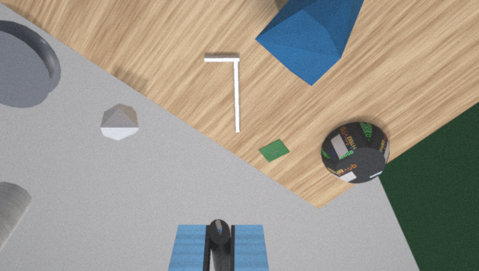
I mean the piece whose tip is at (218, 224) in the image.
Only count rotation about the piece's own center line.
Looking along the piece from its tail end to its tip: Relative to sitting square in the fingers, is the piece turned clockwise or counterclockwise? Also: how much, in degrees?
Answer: clockwise, 17°
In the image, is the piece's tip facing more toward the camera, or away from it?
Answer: toward
